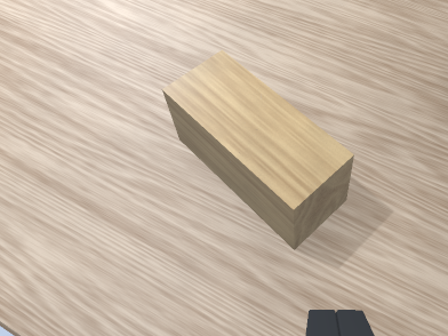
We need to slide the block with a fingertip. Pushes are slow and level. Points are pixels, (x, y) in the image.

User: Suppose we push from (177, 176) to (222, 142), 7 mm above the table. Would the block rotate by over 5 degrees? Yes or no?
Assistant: Yes
